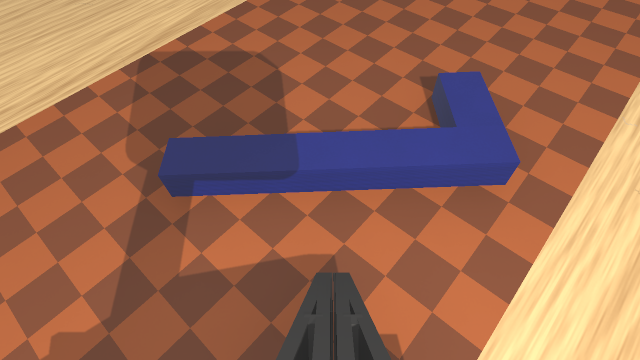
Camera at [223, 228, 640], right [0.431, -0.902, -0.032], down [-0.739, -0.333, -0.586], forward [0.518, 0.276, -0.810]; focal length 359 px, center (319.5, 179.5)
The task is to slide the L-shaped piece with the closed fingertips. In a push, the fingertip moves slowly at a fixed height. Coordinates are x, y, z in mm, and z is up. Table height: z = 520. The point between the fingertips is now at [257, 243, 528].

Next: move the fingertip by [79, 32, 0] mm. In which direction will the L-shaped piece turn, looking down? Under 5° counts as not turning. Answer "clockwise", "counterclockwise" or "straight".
clockwise

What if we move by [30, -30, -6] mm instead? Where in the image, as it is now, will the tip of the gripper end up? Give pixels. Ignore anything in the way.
[447, 257]
